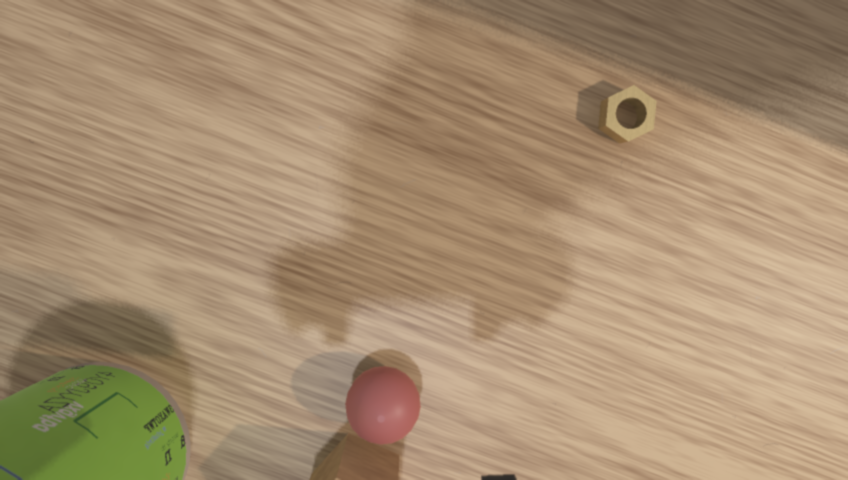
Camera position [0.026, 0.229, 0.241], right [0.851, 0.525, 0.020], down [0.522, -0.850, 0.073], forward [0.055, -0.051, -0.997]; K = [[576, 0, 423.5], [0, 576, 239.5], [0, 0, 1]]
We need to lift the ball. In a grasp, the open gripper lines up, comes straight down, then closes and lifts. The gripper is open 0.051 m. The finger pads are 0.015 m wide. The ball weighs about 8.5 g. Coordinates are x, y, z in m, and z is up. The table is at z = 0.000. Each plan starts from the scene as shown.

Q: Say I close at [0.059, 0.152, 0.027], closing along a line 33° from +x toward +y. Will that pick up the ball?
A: No

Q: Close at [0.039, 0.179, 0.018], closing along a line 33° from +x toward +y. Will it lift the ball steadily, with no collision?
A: No
